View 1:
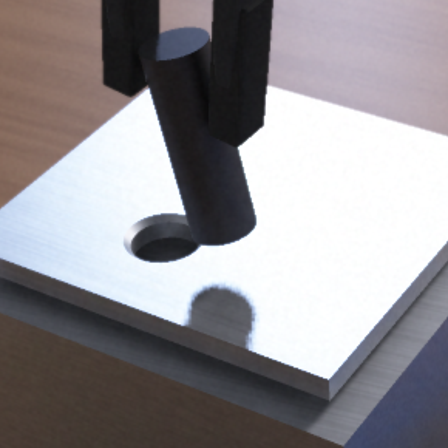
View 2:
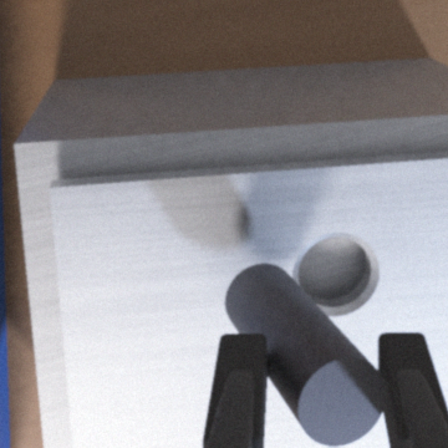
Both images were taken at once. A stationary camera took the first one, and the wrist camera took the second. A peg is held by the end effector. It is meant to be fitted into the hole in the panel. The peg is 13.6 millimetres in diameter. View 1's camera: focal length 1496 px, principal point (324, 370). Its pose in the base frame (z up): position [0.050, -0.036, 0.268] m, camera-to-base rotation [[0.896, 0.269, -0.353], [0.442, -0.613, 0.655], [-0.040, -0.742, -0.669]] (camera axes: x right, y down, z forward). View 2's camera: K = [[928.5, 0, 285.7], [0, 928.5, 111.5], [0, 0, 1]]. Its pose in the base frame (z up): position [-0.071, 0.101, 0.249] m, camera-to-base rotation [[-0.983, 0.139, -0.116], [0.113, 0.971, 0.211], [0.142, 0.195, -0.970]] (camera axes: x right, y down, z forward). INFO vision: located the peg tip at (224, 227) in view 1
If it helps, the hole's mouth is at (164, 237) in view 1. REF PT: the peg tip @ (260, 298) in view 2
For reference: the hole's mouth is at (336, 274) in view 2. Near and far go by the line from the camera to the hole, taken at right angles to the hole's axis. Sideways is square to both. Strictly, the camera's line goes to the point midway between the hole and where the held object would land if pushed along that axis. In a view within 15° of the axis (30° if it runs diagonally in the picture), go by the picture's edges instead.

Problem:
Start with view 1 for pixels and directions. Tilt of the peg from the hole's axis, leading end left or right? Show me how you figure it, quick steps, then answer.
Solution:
Leading end at (224, 227)
30 mm back along its center line: (187, 93)
If it were straight, that would be at (210, 98)
The difference has a component of 22.3 px left
At about 5.34 px/mm, that's 22.3 / 5.34 = 4.2 mm
Its rear end leans asin(4.2 / 30) = 8° that way, so its leading end points right
So: Right
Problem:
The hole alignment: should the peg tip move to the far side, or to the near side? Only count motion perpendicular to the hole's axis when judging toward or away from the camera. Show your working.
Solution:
View 1: leading end at (224, 227), hole at (164, 237)
View 2: leading end at (260, 298), hole at (336, 274)
Let g be the gap along the axis, d the offset away from view 1's camera, and s the offset to the right in view 1
s ≈ 12.3 mm
In view 1 it looks 0.4 mm out along the axis: 0.81 g + 0.59 d - 0.01 s = 0.4
In view 2 it looks -2.7 mm out along the axis: 0.41 g + 0.89 d + 0.22 s = -2.7
Solving: g = 7.6 mm, d = -9.6 mm
So: Far side
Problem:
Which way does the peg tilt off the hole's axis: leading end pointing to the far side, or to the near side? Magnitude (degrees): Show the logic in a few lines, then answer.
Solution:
Leading end at (224, 227)
30 mm back along its center line: (187, 93)
If it were straight, that would be at (210, 98)
The difference has a component of 9.6 px to the far side
At about 2.81 px/mm, that's 9.6 / 2.81 = 3.4 mm
Its rear end leans asin(3.4 / 30) = 7° that way, so its leading end points to the near side
So: 7° to the near side
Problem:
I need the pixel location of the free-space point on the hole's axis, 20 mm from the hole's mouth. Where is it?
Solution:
(153, 156)
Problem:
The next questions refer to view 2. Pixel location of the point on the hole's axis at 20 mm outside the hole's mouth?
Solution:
(358, 317)
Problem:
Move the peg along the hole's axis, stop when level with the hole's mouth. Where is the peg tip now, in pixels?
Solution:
(255, 282)
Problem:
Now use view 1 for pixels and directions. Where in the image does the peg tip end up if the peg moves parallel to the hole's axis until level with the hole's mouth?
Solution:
(227, 258)
